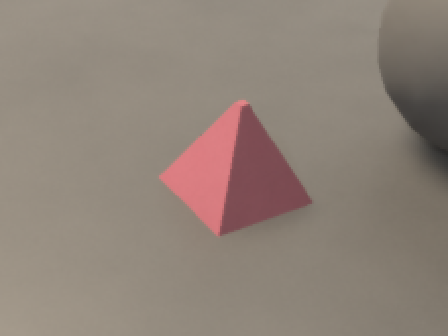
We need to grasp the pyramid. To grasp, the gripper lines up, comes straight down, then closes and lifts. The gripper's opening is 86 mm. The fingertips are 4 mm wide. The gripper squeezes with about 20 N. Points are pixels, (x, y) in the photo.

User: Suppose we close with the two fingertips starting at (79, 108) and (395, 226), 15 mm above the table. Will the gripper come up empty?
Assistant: Yes
